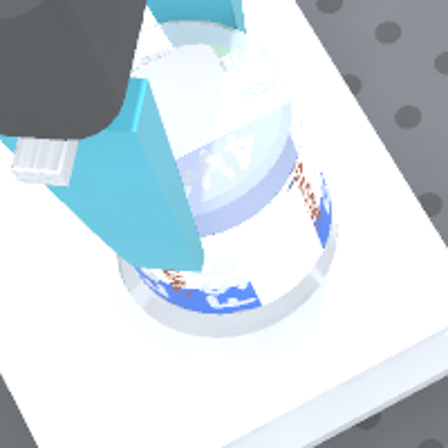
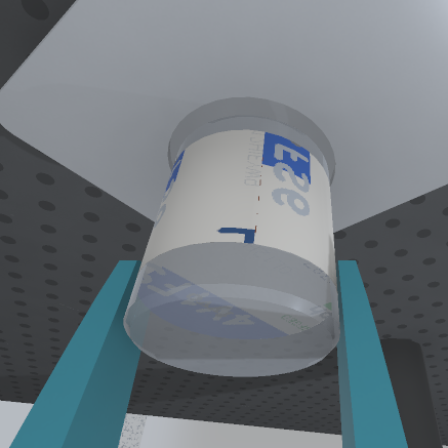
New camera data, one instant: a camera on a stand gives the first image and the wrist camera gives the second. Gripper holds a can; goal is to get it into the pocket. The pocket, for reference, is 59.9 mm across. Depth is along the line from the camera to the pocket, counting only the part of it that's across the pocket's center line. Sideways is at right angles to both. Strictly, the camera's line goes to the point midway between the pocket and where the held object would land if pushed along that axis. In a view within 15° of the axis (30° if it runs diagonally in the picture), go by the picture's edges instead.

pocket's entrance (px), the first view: (227, 236)
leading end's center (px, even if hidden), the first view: (236, 236)
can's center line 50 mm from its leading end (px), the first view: (190, 141)
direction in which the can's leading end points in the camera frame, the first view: [0.03, 0.36, 0.93]
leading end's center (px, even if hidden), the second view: (253, 175)
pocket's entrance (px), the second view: (252, 169)
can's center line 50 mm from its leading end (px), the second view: (239, 298)
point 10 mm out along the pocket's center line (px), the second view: (250, 189)
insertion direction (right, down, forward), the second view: [0.00, -0.75, 0.66]
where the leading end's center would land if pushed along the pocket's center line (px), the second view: (253, 174)
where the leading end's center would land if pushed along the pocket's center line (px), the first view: (236, 237)
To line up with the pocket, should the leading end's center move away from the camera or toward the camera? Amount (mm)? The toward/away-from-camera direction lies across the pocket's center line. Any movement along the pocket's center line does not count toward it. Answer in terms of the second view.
toward, 2.5 mm
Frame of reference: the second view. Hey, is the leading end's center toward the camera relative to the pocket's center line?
no
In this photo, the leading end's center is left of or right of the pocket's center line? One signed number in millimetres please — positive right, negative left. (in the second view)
0.5
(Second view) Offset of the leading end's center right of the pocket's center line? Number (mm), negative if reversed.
0.5
